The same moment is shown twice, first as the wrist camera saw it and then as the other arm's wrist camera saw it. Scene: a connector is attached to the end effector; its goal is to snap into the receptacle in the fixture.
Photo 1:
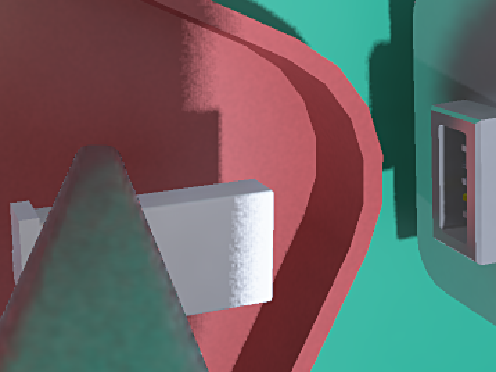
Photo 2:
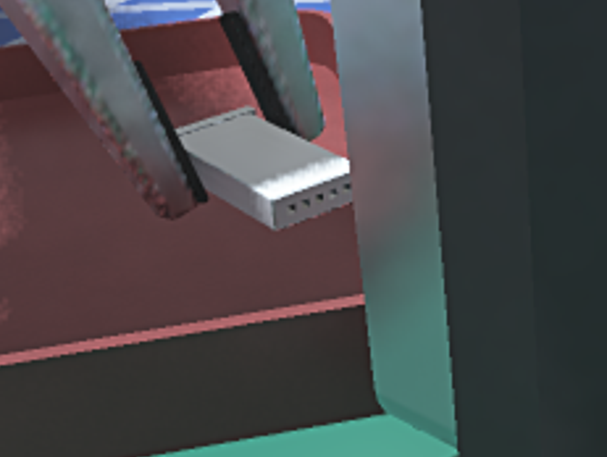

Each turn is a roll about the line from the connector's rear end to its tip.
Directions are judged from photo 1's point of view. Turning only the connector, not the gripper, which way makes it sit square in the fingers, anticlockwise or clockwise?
Clockwise
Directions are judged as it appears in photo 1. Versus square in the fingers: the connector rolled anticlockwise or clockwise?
Anticlockwise
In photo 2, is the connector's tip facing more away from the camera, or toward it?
Toward
